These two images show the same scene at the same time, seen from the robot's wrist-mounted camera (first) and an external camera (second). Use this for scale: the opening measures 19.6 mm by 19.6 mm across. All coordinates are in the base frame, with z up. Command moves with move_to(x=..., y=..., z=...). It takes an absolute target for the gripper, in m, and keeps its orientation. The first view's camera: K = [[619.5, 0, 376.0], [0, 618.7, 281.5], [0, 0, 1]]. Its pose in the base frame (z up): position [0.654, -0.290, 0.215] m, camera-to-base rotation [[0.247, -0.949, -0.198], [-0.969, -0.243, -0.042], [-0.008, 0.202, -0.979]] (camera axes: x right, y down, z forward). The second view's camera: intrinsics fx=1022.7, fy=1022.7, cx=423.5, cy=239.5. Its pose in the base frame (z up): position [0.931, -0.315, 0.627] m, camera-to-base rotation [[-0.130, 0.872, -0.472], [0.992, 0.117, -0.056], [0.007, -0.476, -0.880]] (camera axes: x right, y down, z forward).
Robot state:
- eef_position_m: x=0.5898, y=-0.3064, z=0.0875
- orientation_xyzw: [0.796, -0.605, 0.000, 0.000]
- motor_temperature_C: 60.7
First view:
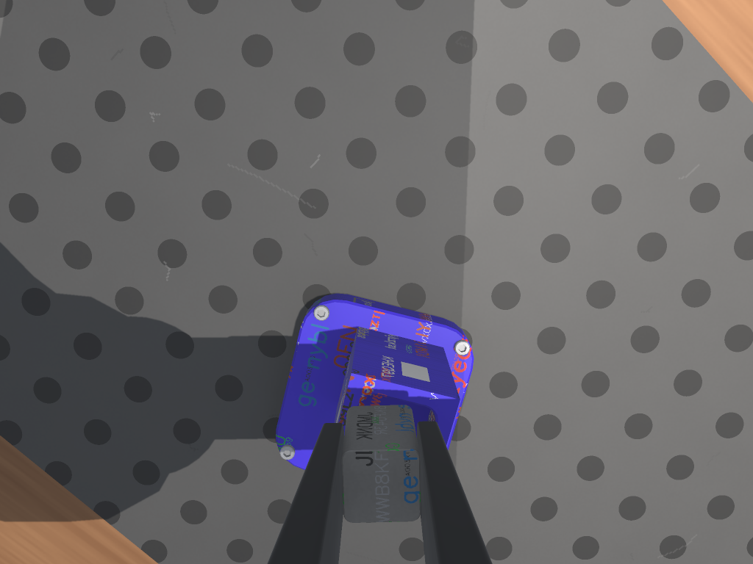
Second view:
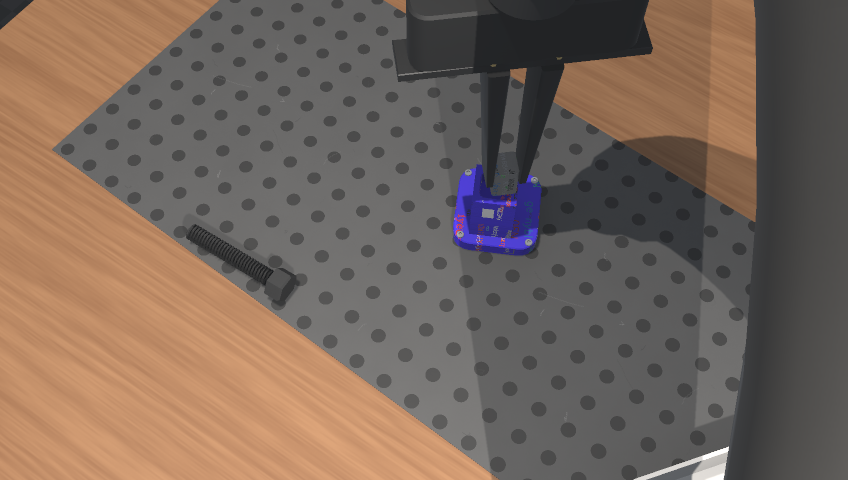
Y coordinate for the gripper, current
-0.3064

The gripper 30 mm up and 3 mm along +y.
move_to(x=0.5898, y=-0.3034, z=0.1175)

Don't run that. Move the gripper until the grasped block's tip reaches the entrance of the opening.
move_to(x=0.5881, y=-0.3099, z=0.0827)
